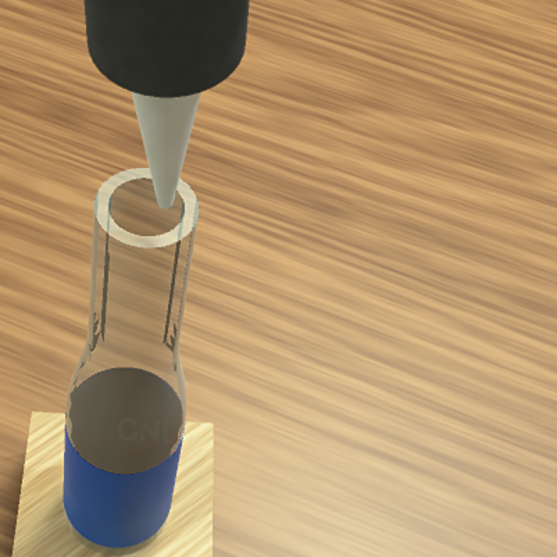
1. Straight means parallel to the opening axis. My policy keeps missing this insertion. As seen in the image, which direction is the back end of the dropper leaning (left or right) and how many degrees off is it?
Left, 3.8 degrees
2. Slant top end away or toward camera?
away
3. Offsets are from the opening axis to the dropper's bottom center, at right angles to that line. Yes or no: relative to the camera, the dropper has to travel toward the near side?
No
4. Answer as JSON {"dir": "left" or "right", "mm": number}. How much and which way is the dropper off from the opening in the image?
{"dir": "right", "mm": 3}
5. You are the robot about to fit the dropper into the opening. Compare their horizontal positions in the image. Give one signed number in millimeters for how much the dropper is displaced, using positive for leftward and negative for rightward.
-3 mm
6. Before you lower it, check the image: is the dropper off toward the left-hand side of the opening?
No
